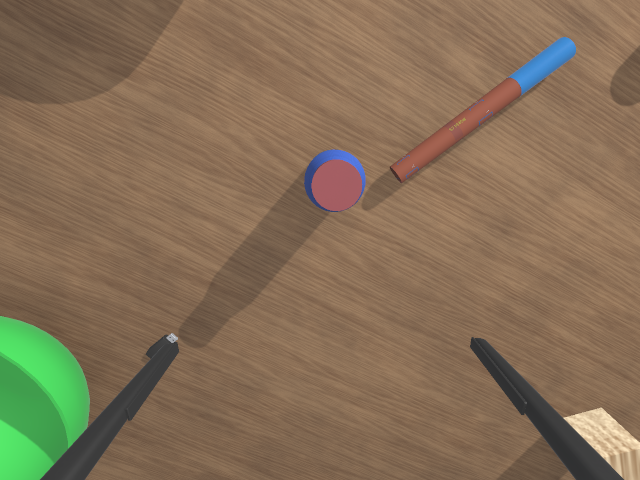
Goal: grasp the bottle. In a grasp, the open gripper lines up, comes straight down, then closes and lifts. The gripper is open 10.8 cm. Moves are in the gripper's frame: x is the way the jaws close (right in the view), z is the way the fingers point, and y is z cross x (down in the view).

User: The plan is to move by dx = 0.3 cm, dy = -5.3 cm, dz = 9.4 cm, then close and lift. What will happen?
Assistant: It's held firmly, and lifts cleanly.

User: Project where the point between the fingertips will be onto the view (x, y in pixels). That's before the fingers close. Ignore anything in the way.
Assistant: (325, 177)

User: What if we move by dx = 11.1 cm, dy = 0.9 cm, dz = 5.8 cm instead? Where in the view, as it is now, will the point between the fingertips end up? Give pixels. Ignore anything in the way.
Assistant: (518, 289)

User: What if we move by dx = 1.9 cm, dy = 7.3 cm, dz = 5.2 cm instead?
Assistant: (355, 392)

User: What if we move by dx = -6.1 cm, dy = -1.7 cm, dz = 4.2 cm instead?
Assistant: (199, 262)

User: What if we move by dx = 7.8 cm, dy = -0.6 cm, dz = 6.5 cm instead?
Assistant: (457, 260)
